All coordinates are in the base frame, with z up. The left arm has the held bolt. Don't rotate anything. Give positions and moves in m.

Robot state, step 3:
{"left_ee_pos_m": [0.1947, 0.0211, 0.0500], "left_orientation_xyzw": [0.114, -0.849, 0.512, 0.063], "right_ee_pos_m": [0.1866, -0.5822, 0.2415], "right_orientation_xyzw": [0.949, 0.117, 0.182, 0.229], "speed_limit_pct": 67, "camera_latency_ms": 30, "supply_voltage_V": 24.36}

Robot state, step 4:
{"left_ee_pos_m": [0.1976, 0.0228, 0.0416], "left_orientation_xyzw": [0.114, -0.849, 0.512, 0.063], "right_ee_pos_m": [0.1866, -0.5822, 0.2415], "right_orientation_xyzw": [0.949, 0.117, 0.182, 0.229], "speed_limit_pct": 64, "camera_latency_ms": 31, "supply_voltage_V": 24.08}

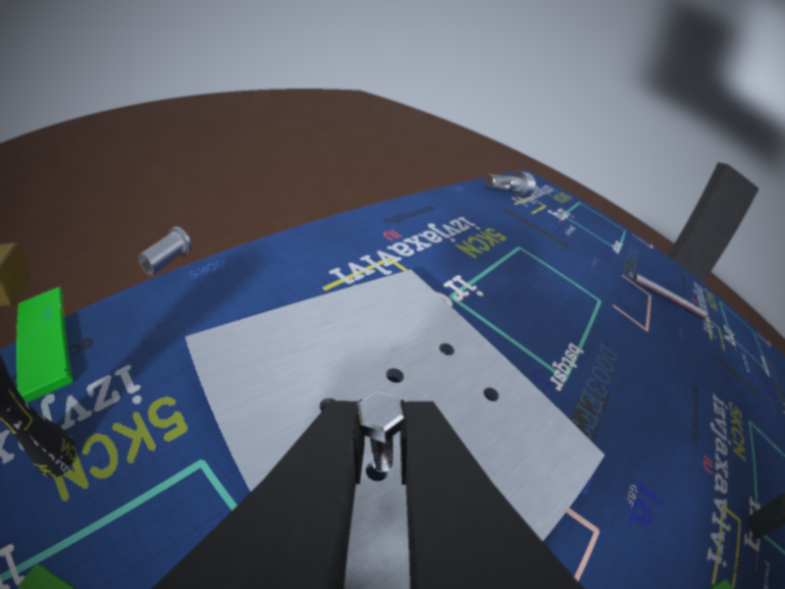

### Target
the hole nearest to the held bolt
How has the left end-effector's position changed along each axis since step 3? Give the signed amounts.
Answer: [0.0029, 0.0017, -0.0084]
